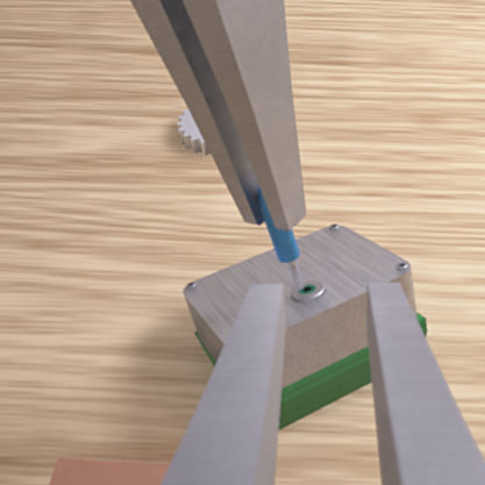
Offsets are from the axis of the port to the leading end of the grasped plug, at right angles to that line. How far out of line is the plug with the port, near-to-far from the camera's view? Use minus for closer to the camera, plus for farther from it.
-1.6 mm

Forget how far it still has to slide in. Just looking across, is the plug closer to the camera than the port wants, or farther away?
closer

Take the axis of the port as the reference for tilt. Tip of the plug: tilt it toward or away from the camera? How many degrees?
Toward, 8°

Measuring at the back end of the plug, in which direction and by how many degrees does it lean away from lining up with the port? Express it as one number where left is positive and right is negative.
+4°

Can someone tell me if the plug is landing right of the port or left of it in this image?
It's landing left of it.

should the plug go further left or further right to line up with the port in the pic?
further right

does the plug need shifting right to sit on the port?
yes
